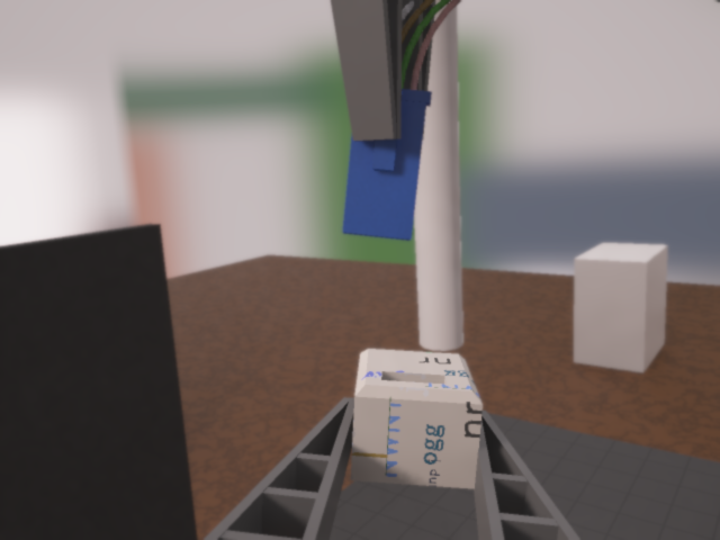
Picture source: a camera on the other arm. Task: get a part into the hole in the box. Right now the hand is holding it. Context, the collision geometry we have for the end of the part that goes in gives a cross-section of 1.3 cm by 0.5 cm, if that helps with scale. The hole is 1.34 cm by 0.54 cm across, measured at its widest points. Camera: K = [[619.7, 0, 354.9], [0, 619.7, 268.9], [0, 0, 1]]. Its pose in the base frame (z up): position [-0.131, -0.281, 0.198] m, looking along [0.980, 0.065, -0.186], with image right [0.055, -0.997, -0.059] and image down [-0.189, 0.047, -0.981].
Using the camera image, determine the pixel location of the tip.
(377, 236)

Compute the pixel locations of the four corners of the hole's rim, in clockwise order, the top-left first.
(381, 371), (444, 375), (447, 384), (381, 380)

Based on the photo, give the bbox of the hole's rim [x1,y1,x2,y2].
[381, 371, 447, 384]

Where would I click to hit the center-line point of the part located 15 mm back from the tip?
(385, 156)

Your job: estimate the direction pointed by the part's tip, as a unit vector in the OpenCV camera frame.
[-0.10, 0.98, 0.15]

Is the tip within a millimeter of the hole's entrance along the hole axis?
No

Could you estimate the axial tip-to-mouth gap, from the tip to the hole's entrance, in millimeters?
29.8 mm

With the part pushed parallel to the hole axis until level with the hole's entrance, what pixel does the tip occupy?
(369, 384)

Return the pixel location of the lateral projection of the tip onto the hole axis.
(423, 235)

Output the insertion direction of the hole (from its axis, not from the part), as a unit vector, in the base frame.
[-0.02, 0.10, -0.99]

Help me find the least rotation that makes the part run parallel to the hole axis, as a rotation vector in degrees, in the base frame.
[-3, -2, 0]

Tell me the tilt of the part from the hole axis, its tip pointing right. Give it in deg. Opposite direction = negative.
-3

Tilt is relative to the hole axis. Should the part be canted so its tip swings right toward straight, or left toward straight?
Right

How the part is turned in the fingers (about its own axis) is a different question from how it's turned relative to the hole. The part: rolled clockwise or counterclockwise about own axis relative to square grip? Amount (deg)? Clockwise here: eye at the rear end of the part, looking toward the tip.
Counterclockwise, 20 deg

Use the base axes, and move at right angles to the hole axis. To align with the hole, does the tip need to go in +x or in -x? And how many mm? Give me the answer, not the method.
+x, 5.5 mm

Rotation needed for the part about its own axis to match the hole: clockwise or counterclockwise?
Counterclockwise

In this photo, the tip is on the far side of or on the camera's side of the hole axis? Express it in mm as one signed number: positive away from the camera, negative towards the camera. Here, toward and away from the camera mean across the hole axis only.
-5.7

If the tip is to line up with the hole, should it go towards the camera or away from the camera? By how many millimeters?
Away, 5.7 mm

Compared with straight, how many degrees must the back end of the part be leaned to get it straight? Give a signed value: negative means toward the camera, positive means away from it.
-2°

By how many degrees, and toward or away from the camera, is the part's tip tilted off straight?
2 degrees, toward the camera.

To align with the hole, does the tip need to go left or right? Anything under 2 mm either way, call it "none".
Right

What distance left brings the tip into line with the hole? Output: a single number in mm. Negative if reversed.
-8.9

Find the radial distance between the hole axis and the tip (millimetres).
10.6 mm
